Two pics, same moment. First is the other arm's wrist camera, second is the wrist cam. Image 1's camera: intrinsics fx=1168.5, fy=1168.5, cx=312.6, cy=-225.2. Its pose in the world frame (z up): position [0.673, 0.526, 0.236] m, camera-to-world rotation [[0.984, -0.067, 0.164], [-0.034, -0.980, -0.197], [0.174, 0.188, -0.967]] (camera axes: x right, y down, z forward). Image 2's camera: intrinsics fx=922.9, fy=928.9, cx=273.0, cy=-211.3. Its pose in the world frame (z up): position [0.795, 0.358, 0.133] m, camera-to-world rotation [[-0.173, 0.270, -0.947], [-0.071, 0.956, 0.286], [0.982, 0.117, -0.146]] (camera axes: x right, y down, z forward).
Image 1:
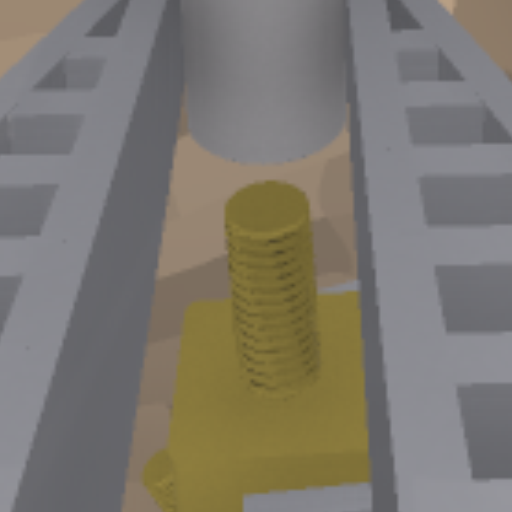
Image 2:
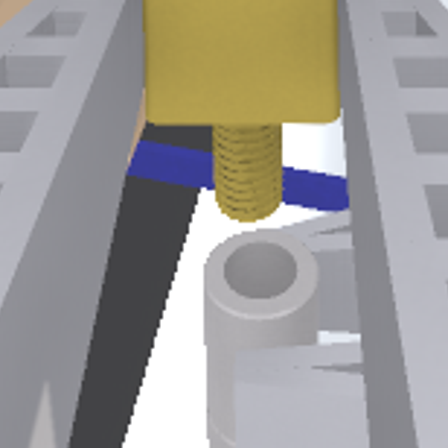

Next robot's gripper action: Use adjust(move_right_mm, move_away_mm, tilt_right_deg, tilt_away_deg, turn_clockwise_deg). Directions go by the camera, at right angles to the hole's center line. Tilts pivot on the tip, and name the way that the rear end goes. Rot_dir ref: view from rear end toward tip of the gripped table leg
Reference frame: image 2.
adjust(1.6, -0.5, 0, 2, 0)
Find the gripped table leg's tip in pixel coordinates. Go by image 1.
[266, 205]
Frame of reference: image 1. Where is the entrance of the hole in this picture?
[267, 120]
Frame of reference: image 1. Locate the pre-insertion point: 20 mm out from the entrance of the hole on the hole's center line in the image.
[272, 276]
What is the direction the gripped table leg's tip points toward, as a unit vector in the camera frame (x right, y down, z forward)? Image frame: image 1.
[-0.06, -0.96, -0.28]
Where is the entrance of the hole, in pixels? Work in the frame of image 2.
[260, 269]
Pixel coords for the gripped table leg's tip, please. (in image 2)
[248, 198]
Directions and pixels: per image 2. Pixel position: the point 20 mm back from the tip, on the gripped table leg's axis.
[246, 80]
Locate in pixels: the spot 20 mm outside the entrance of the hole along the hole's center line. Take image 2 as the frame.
[259, 152]
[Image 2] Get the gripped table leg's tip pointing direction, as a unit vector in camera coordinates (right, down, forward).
[0.01, 0.95, 0.31]
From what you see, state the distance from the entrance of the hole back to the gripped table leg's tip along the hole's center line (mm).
11.9
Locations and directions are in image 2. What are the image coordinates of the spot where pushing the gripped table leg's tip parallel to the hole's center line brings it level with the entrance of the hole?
[249, 266]
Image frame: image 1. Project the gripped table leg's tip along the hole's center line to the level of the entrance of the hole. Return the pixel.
[263, 112]
